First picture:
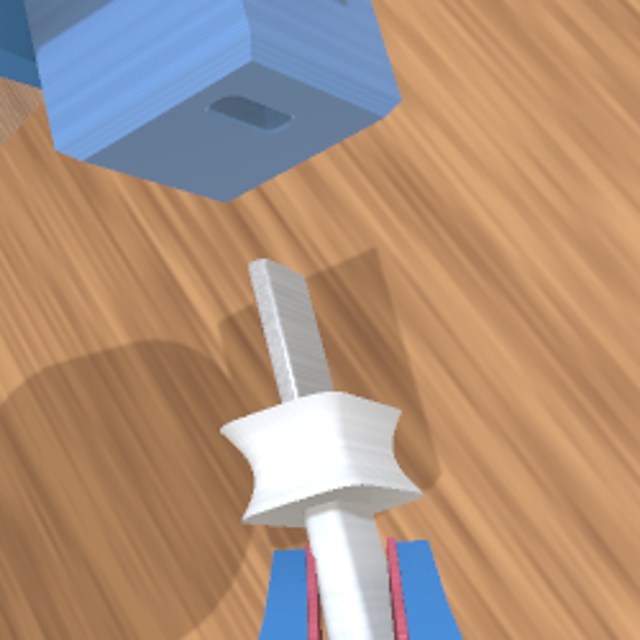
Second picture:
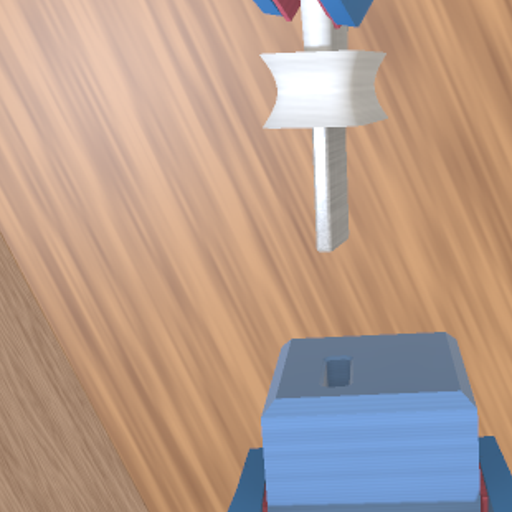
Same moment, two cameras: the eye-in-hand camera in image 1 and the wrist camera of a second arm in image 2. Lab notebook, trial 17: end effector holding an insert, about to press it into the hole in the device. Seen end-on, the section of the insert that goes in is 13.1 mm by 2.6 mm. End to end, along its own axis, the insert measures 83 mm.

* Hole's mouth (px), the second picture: [337, 370]
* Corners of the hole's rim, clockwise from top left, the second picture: [326, 357], [350, 356], [349, 385], [322, 386]
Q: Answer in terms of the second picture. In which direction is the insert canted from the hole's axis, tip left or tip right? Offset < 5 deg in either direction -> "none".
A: none
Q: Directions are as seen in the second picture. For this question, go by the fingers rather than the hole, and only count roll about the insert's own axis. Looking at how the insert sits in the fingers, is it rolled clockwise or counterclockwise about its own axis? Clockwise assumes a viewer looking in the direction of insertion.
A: Counterclockwise
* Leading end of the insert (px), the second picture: [333, 244]
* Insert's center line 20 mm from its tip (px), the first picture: [314, 419]
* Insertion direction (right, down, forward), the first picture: [-0.24, -0.90, 0.36]
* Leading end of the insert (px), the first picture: [276, 270]
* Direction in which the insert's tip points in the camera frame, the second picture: [0.03, 0.99, 0.16]
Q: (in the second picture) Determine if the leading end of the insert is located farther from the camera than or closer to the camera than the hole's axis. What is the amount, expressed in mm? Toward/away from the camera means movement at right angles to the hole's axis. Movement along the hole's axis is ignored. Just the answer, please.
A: 3 mm closer
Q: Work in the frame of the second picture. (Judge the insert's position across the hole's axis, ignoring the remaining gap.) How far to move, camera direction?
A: 3 mm away from the camera.
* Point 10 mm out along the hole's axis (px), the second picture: [333, 315]
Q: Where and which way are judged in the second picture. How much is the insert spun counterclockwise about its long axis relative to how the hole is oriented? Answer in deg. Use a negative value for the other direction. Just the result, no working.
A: -12
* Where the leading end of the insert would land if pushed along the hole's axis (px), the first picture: [235, 114]
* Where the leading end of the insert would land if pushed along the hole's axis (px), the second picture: [341, 375]
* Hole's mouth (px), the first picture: [251, 116]
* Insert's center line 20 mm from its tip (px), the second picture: [329, 123]
